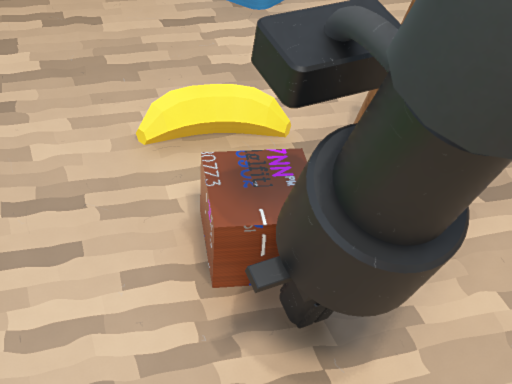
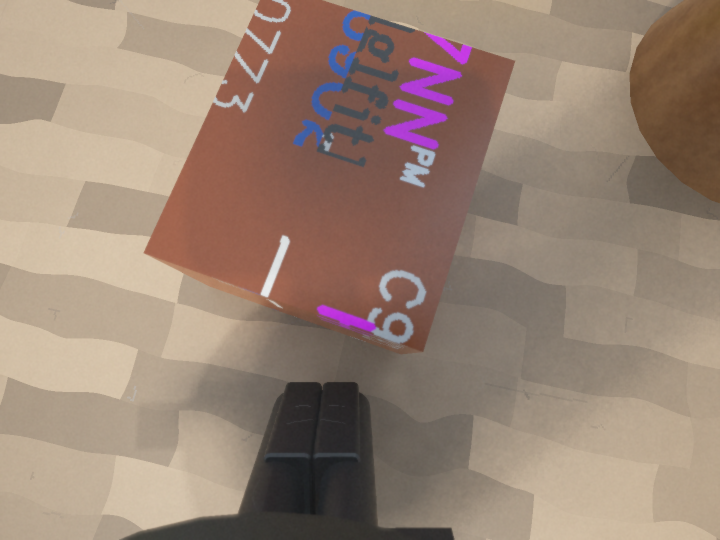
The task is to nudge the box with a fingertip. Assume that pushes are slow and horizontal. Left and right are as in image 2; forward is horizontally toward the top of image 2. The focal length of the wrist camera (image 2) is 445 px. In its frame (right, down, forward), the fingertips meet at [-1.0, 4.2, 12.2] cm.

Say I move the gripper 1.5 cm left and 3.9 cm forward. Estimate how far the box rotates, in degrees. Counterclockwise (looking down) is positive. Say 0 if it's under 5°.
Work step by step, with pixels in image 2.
The push goes from [322, 421] to [275, 283].
In image 2, it goes mostly up.
The center of mass is at [341, 189]. Projected to the push's height, it's at [342, 206].
The push's line passes left of the center of mass.
Pushing up, left of the center of mass, turns it clockwise.
Answer: -15

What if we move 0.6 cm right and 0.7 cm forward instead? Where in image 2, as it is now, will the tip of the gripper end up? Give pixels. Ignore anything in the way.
[344, 396]

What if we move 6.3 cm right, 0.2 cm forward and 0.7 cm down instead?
[541, 410]

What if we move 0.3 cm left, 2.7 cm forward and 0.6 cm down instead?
[316, 324]

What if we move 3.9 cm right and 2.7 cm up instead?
[493, 438]
